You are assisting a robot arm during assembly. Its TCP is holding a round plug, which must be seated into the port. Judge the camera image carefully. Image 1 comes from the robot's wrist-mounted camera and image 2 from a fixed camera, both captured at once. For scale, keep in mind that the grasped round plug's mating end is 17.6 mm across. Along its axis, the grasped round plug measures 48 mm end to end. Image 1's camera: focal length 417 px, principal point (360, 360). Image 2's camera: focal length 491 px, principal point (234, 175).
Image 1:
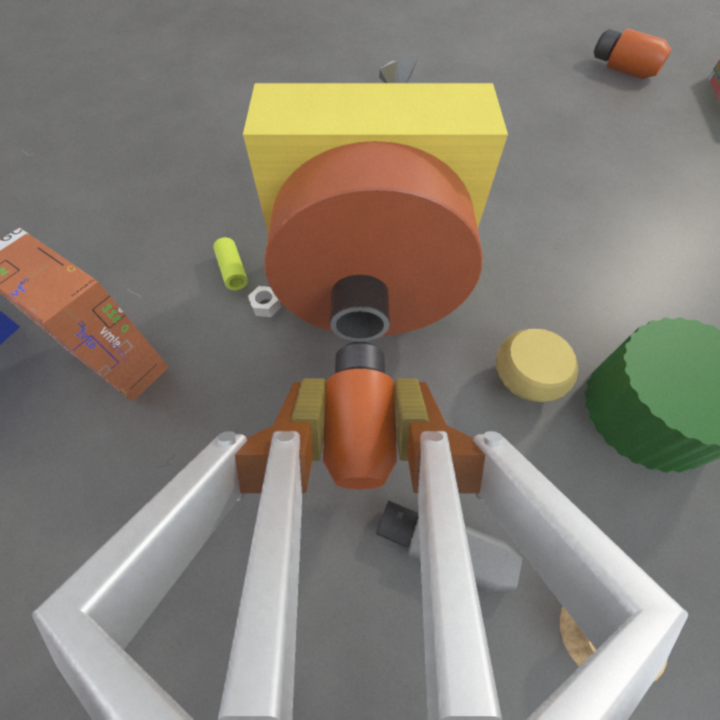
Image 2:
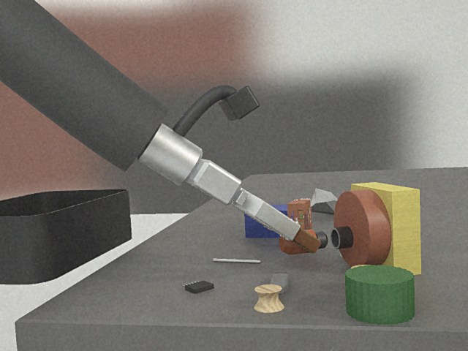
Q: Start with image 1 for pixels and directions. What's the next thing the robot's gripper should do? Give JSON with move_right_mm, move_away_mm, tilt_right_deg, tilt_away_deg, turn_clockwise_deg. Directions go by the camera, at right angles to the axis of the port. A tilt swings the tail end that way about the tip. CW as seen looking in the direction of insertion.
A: {"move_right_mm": 0.0, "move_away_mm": 0.0, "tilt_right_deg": 0, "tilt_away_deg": 0, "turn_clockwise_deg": 0}

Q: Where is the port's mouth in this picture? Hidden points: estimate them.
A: (359, 325)

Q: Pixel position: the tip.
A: (359, 350)

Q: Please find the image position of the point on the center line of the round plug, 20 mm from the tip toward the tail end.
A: (359, 401)

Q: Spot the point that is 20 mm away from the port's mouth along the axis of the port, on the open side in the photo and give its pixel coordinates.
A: (359, 372)

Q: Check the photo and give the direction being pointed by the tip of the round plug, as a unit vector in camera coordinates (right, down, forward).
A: [0.00, -0.87, 0.50]

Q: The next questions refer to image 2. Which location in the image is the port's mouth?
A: (335, 238)

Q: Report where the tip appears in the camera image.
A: (325, 239)

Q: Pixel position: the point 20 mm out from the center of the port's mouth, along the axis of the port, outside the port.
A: (317, 240)

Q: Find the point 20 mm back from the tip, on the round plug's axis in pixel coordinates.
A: (307, 241)

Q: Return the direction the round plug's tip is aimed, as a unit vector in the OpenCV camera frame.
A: [0.97, -0.07, 0.23]

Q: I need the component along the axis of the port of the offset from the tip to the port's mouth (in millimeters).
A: 11.0

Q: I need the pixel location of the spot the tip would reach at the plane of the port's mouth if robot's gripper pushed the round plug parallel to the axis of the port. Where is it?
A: (335, 238)

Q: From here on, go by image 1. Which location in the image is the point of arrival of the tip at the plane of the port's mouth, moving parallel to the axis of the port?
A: (359, 325)

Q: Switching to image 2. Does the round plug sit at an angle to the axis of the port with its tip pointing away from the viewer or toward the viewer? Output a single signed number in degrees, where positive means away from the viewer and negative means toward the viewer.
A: 0
